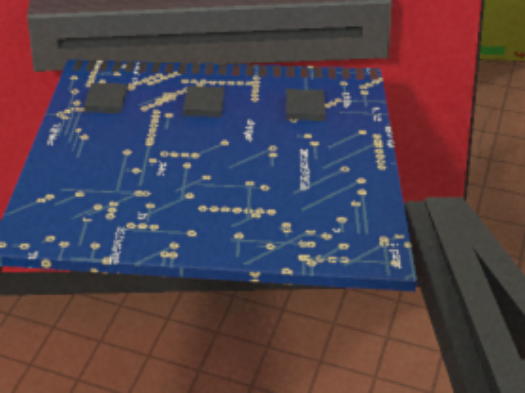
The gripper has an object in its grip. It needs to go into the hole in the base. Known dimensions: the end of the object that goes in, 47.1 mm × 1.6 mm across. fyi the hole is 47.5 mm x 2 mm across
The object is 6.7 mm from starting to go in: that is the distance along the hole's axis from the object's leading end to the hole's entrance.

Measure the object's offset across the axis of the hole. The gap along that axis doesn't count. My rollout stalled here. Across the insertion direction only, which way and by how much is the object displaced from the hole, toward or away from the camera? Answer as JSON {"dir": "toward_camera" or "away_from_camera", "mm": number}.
{"dir": "away_from_camera", "mm": 1.4}
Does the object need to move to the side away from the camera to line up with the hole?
No
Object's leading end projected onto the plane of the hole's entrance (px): (218, 44)
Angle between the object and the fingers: 14°
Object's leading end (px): (220, 68)
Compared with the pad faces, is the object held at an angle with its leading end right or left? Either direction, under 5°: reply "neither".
Right
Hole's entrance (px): (207, 37)
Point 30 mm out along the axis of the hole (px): (218, 157)
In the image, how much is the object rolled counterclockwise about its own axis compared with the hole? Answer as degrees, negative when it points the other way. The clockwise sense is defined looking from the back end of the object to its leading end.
-1
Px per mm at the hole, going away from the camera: 5.4
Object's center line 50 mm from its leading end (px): (196, 259)
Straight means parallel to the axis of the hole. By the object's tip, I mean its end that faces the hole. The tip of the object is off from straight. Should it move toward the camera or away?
toward
